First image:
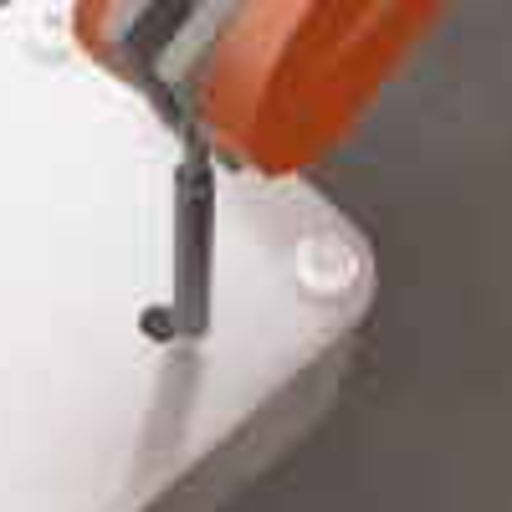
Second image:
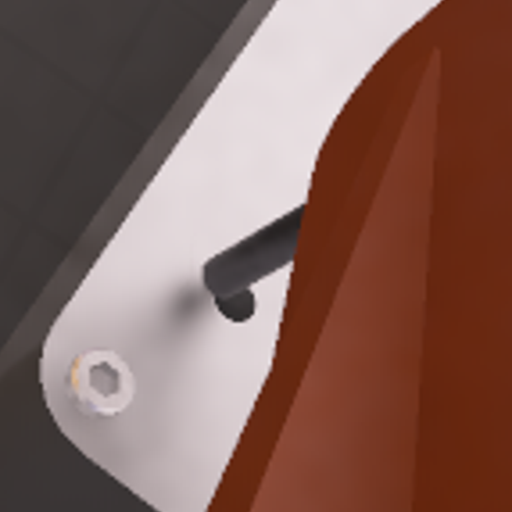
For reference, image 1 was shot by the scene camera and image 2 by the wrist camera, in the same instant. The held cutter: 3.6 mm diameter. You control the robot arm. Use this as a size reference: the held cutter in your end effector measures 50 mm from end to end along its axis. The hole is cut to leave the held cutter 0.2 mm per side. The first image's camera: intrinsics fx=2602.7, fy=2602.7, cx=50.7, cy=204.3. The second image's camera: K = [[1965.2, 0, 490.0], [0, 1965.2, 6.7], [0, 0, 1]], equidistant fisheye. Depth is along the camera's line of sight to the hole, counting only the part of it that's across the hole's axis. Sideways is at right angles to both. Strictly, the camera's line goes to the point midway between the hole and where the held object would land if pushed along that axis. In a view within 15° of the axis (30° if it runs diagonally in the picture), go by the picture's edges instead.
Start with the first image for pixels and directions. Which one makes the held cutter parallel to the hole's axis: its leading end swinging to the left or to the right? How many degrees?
7° left

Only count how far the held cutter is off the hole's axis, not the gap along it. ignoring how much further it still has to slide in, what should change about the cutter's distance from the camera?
make it farther

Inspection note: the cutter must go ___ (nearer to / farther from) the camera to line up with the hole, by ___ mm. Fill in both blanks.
Farther from, 0.6 mm
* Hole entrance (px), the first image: (160, 322)
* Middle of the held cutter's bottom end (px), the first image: (191, 325)
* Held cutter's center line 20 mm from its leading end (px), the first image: (193, 193)
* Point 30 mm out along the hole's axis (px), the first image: (207, 128)
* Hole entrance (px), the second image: (234, 299)
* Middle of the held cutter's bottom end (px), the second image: (217, 279)
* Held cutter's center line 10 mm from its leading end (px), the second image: (290, 237)
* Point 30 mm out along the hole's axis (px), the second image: (432, 154)
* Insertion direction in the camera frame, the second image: [-0.57, 0.46, 0.68]
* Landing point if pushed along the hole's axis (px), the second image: (206, 287)
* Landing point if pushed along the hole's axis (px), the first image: (188, 336)
